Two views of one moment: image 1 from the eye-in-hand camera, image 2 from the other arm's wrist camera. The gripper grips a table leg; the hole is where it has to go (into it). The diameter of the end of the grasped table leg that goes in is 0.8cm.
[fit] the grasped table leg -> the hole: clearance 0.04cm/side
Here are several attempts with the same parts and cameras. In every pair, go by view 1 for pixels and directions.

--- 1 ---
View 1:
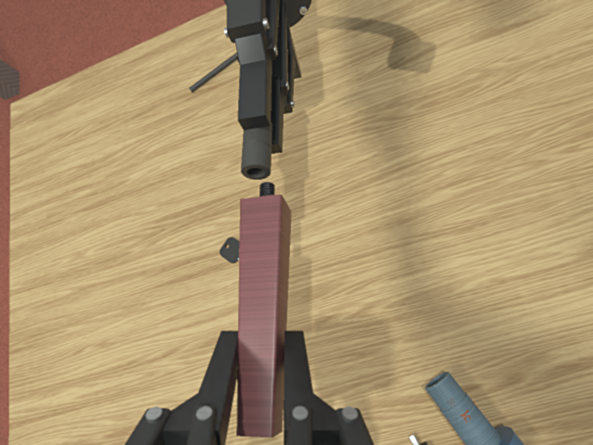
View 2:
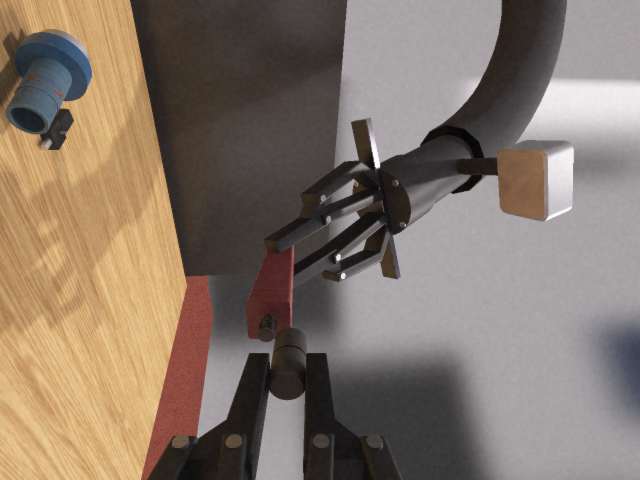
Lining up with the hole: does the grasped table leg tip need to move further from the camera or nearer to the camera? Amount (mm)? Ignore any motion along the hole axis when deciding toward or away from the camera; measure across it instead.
Nearer, 10.0 mm
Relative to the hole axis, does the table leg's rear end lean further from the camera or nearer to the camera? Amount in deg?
0 deg
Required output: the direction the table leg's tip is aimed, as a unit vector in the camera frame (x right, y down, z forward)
[0.00, -0.93, 0.38]

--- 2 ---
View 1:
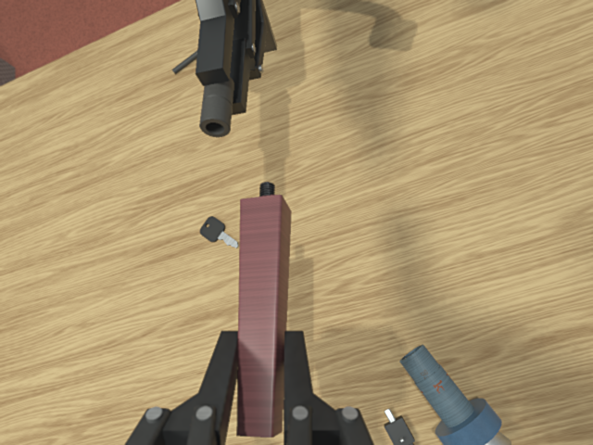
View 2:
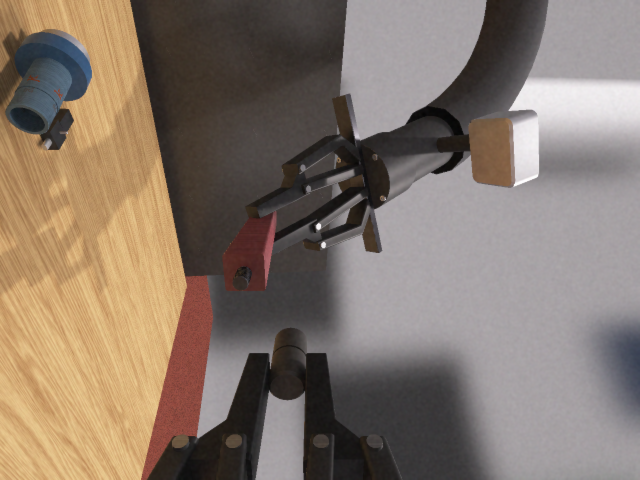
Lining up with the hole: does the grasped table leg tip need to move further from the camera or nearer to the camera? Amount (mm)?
Nearer, 15.7 mm
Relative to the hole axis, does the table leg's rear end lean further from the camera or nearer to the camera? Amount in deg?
0 deg
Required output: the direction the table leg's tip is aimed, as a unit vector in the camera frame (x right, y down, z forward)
[0.00, -0.93, 0.38]

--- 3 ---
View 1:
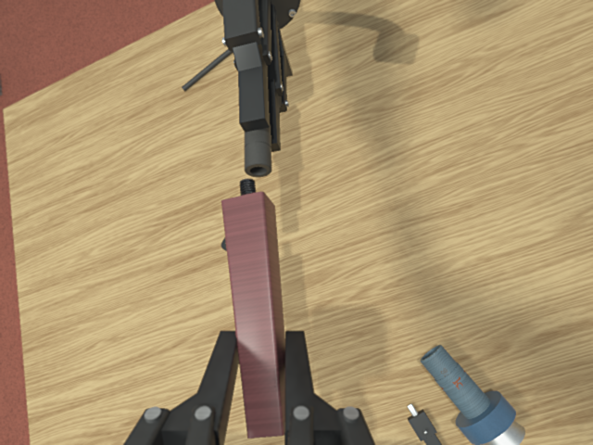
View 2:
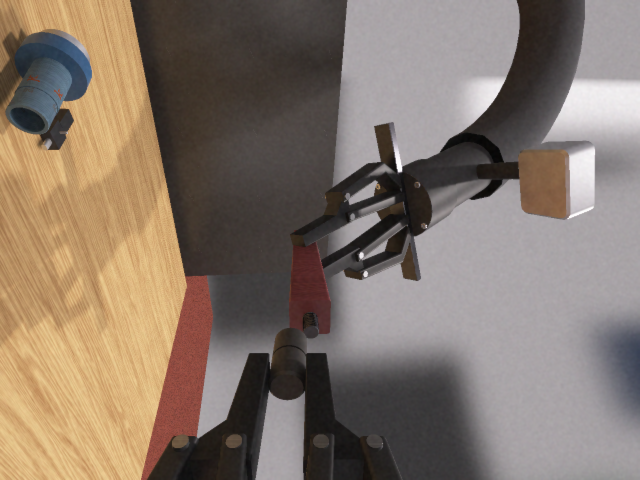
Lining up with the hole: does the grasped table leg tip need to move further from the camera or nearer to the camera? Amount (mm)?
Further, 7.4 mm
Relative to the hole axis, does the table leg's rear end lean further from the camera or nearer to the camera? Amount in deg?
Further, 2 deg
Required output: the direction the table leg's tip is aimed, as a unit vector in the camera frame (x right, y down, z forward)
[-0.12, -0.94, 0.31]

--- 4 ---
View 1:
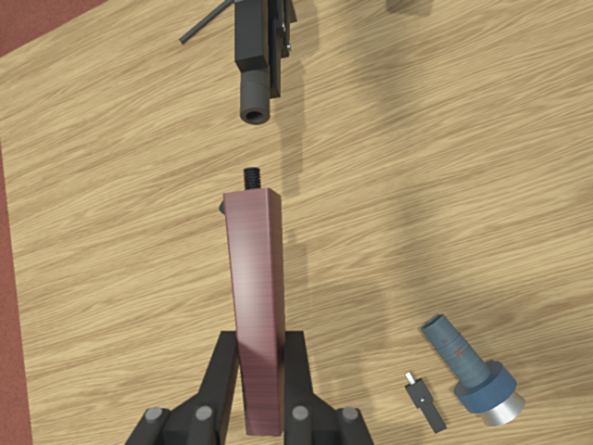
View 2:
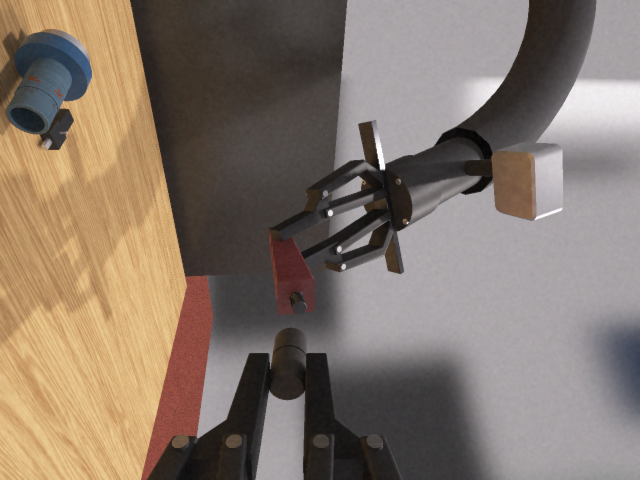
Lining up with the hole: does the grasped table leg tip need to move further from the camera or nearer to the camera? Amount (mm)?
Further, 2.4 mm
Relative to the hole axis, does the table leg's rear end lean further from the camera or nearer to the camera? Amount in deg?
Further, 10 deg
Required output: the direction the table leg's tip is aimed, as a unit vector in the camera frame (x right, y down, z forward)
[-0.07, -0.99, 0.10]
